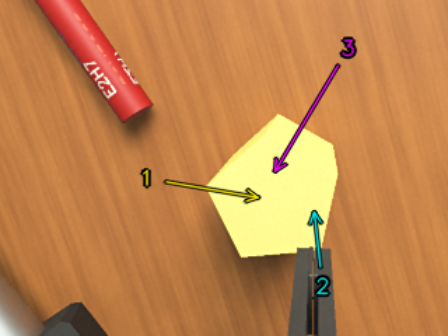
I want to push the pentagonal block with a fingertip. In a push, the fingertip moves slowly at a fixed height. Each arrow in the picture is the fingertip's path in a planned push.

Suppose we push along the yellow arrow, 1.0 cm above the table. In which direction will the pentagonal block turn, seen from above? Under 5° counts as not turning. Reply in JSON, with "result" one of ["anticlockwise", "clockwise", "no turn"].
{"result": "anticlockwise"}
